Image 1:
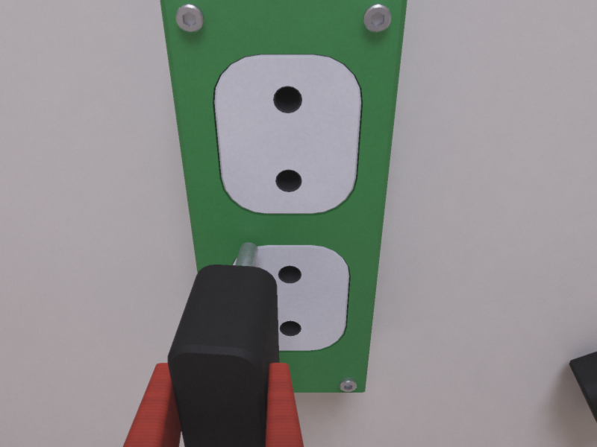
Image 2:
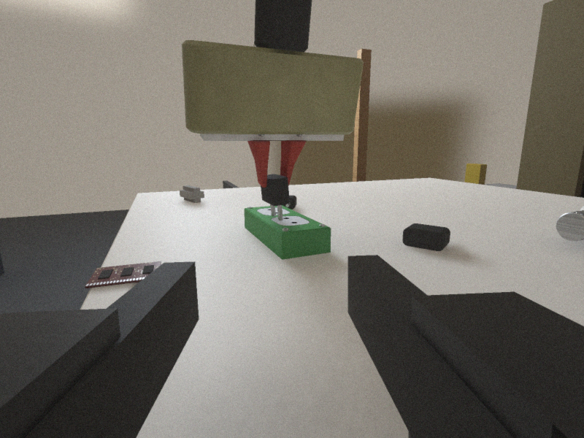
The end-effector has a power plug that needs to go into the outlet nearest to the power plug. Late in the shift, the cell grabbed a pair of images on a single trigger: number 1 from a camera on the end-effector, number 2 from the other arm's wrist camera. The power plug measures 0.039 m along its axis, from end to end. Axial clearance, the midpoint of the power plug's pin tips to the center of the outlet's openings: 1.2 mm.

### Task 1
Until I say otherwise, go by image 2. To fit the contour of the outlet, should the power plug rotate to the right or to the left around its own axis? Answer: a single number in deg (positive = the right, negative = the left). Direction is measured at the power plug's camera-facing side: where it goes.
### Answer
0
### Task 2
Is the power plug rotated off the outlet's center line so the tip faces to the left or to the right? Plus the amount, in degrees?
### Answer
right, 4°
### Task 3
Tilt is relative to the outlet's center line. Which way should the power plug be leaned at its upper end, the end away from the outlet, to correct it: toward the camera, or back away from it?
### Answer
Back away from it
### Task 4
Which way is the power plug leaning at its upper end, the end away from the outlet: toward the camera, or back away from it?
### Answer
Toward the camera
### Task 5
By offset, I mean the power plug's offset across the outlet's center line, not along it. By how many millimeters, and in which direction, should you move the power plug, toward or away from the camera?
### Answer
5 mm toward the camera
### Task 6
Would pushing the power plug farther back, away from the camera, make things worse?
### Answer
Yes
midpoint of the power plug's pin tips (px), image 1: (251, 278)
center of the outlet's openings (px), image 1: (290, 302)
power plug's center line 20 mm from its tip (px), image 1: (237, 338)
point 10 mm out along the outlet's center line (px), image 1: (289, 331)
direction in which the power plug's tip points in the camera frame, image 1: [0.08, -0.58, 0.81]
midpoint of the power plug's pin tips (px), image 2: (277, 218)
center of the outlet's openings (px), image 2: (290, 220)
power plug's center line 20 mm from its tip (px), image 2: (275, 197)
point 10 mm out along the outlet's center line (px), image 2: (290, 209)
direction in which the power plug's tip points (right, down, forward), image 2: [0.08, 0.96, 0.26]
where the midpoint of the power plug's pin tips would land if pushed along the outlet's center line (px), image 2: (277, 219)
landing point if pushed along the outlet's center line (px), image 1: (251, 275)
